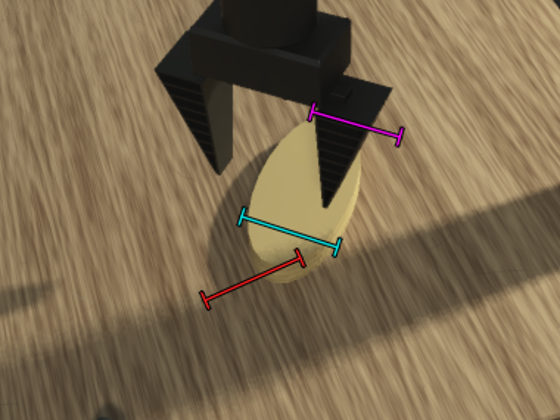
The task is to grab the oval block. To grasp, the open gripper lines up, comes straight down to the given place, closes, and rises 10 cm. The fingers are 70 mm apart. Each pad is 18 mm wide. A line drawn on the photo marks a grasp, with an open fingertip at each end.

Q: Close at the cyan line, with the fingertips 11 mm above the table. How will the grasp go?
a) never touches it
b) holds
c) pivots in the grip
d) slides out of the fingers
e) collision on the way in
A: b
